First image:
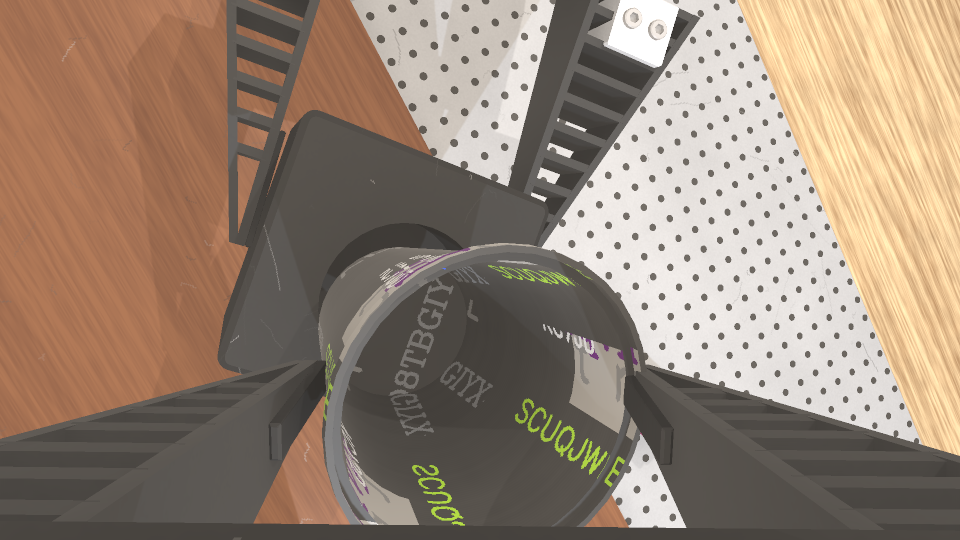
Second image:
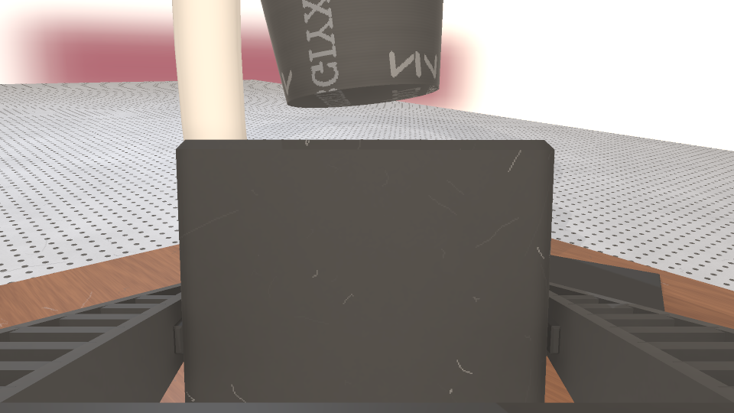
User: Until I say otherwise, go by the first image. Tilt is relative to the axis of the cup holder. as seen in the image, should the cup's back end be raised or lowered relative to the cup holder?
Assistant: it should be raised.
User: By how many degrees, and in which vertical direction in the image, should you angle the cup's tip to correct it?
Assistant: 4.1° down
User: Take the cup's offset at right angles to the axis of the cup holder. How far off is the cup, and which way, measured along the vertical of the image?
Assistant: 2 mm toward the bottom
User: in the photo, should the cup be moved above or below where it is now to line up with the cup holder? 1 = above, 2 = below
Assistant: 1
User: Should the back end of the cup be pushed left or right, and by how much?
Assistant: Left, 4.9°
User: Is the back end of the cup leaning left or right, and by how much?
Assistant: Right, 4.9°
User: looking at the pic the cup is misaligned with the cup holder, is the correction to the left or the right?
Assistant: to the right
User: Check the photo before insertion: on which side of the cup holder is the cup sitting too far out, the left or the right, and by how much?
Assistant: The left, 3 mm
